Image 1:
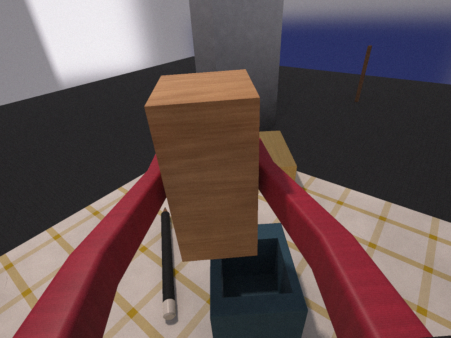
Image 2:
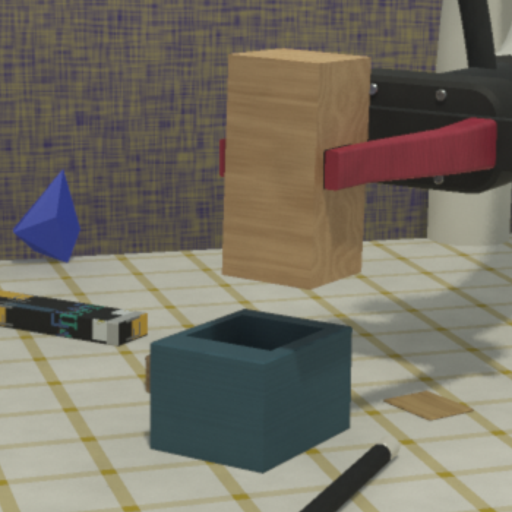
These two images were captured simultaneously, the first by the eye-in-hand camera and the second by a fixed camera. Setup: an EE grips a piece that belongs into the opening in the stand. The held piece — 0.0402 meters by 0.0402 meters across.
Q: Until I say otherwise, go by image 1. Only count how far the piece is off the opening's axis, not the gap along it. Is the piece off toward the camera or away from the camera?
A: away from the camera
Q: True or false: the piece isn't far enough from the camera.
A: False
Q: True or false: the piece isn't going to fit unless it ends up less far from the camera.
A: True
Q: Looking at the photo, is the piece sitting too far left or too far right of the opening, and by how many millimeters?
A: Too far left, 21 mm
